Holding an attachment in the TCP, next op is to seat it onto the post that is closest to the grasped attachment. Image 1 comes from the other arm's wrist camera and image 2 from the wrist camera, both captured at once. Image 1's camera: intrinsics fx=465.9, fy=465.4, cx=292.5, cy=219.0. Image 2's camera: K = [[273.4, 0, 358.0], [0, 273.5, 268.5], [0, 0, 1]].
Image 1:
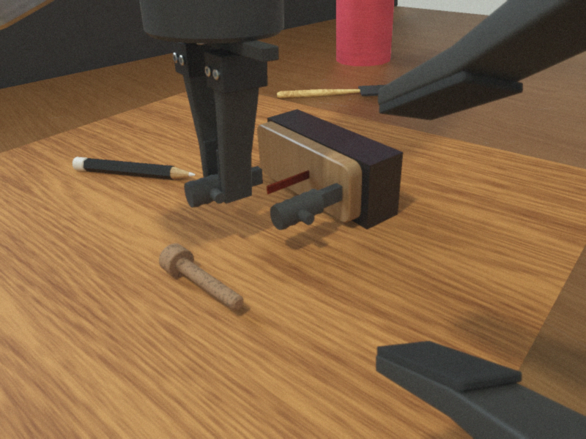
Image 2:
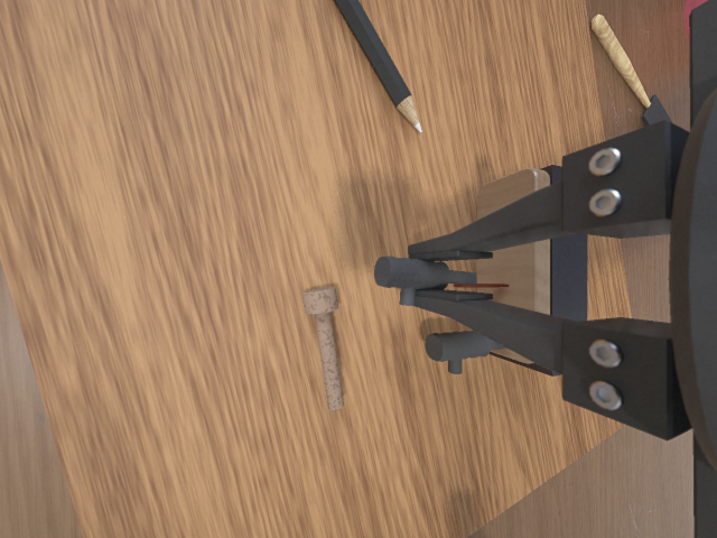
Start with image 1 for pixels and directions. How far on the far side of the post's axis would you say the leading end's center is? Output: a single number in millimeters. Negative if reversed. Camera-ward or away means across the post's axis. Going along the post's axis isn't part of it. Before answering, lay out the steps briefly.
Image 1: leading end at (260, 174), post at (267, 190)
Image 2: leading end at (468, 278), post at (457, 285)
Let g be the gap along the axis, d the offset away from image 1's camera, and s the offset downward in image 1
s ≈ -10.3 mm
In image 1 it looks 0.6 mm out along the axis: 0.89 g + 0.46 d + 0.01 s = 0.6
In image 2 it looks -3.3 mm across the axis (down is positive): -0.88 d + 0.48 s = -3.3
Solving: g = 1.8 mm, d = -1.9 mm
=> -1.9
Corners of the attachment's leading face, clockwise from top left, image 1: (257, 165), (262, 168), (263, 183), (258, 180)
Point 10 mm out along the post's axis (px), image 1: (253, 195)
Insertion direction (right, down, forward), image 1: [0.80, -0.35, 0.48]
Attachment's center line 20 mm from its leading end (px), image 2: (434, 275)
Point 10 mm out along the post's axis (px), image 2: (441, 285)
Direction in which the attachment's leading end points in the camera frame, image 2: [0.92, 0.08, 0.38]
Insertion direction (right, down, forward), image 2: [0.94, 0.02, 0.35]
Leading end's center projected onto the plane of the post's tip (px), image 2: (471, 278)
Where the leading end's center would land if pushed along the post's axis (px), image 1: (262, 173)
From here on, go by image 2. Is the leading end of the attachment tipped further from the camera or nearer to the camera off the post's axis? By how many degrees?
Further, 2°
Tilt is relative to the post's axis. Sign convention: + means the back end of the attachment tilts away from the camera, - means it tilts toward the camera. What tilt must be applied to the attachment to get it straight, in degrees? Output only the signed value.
+2
